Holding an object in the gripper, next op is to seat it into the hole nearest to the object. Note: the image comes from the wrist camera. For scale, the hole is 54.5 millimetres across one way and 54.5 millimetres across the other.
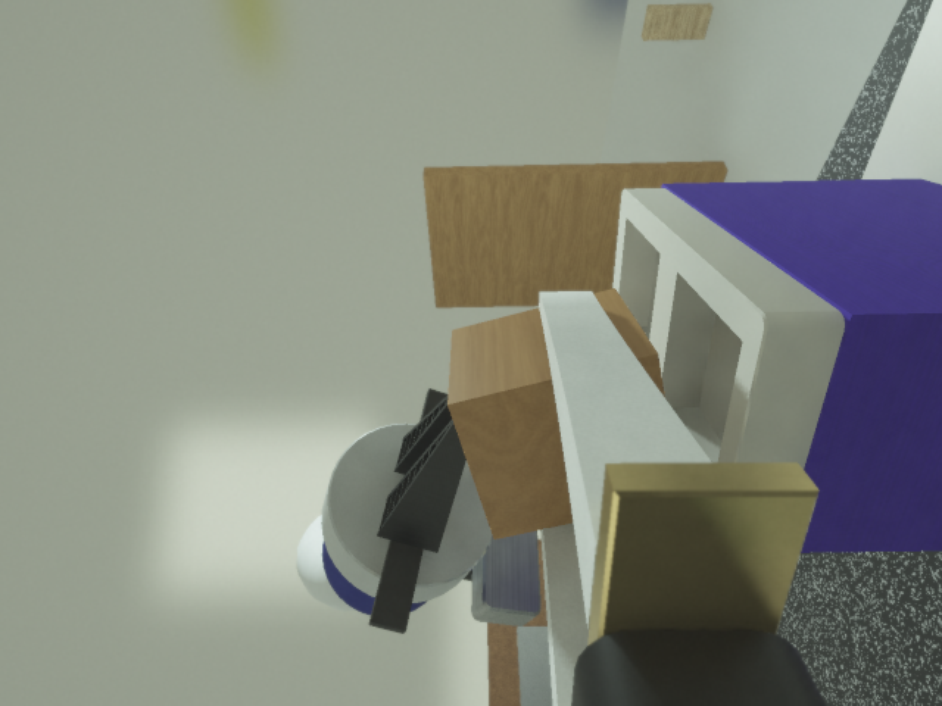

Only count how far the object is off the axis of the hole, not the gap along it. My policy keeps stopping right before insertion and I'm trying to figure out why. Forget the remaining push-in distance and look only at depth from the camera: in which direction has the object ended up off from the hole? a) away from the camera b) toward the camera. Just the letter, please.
b

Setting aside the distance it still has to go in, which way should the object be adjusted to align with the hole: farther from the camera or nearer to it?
Farther

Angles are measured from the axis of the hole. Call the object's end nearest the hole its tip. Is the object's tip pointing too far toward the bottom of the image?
No

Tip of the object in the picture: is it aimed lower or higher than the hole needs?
higher

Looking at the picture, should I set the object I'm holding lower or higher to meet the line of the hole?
higher

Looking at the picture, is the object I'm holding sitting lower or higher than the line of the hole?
lower

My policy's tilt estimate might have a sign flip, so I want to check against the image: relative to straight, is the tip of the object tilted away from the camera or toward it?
The tip is tilted toward the camera.
